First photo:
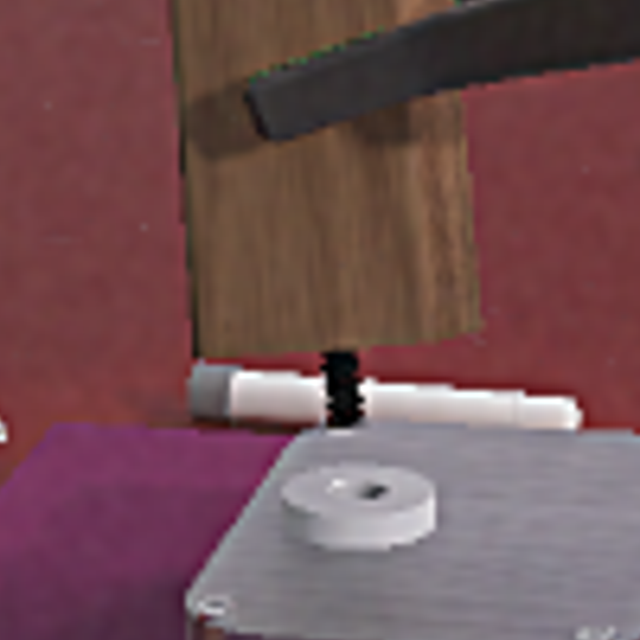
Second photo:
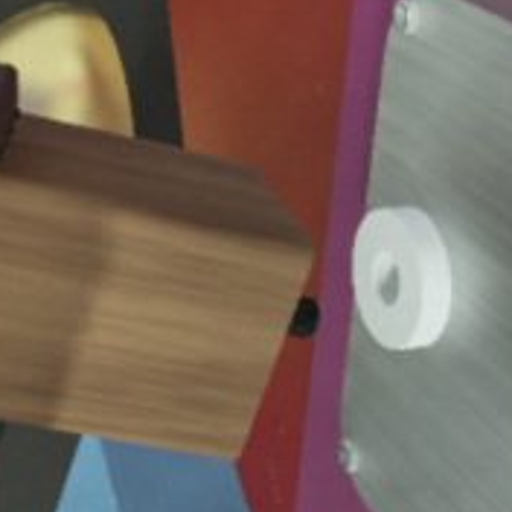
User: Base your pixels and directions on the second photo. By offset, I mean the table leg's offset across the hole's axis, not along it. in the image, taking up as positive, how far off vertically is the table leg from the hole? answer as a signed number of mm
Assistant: -5 mm
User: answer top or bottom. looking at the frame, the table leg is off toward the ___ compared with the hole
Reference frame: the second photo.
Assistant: bottom
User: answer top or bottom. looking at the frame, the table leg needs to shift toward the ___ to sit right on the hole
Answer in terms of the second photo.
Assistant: top
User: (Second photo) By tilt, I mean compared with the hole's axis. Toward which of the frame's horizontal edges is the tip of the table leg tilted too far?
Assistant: Toward the bottom edge
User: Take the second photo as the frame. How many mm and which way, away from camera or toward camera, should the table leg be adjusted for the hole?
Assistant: 3 mm toward the camera.
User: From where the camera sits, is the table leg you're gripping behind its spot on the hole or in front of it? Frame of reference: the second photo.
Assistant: Behind
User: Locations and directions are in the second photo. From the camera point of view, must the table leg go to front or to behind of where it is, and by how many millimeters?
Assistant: To front, 3 mm
